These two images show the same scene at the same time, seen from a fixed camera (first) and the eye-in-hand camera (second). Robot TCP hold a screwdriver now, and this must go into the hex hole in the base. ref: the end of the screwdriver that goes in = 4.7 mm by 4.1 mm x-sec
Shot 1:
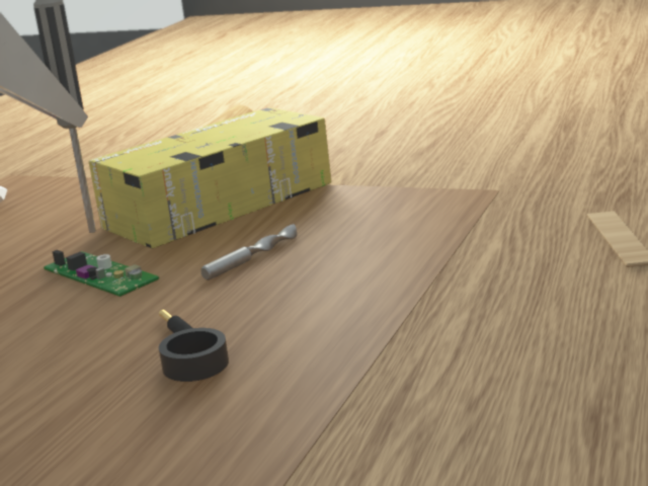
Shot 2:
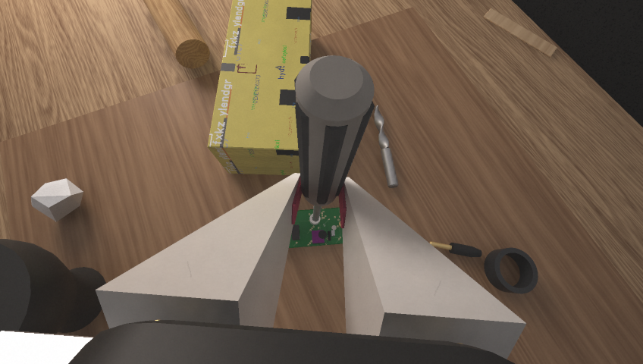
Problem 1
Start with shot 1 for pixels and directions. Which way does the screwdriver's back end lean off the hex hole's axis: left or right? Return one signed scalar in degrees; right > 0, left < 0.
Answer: 0
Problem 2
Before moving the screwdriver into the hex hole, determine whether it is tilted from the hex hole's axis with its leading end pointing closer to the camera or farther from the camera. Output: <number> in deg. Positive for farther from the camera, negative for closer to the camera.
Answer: 0
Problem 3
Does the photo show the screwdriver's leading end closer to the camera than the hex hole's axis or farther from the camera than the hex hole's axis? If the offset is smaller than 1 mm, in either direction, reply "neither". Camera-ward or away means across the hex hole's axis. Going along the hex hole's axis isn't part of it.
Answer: Closer
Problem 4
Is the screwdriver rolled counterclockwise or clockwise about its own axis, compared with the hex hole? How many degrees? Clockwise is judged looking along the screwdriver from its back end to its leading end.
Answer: Hard to tell from this view: somewhere between 36° clockwise and 4° counterclockwise. I'd look again from closer, or from another side.
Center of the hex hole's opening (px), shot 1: (103,257)
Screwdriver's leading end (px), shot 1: (92,231)
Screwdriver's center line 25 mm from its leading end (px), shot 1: (85,194)
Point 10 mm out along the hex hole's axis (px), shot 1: (100,242)
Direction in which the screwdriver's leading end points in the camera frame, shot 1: [0.10, 0.93, 0.36]
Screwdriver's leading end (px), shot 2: (315,218)
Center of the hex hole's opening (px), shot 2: (314,218)
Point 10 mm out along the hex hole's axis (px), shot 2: (315,215)
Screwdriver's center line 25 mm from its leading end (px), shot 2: (316,211)
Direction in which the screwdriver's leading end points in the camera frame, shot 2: [-0.05, 0.31, 0.95]
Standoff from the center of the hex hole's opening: 19 mm
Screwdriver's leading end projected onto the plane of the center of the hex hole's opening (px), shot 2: (315,223)
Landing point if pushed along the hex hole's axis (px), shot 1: (97,259)
